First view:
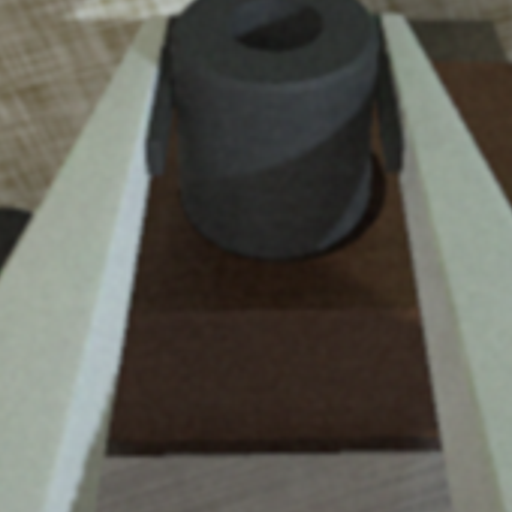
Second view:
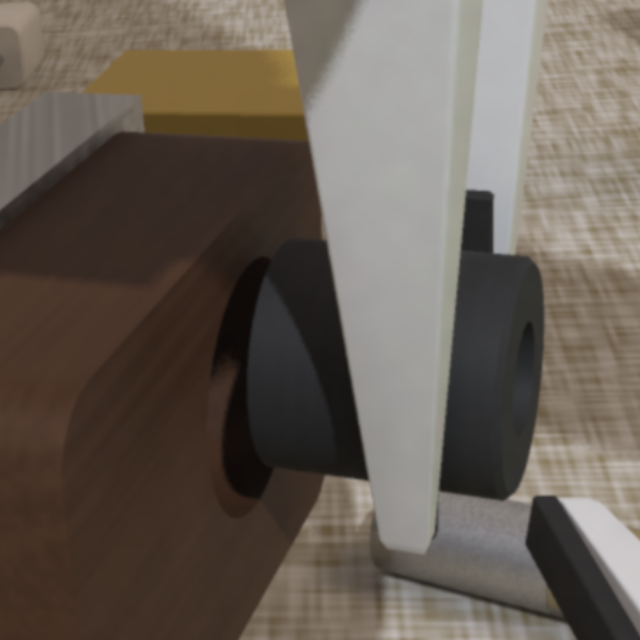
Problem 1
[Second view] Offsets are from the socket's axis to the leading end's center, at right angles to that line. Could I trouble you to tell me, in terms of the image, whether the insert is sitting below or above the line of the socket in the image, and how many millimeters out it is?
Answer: Above, 4 mm
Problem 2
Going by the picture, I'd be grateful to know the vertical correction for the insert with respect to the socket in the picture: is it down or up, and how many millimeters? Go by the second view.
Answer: Down, 4 mm
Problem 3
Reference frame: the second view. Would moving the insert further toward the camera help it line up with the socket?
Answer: No
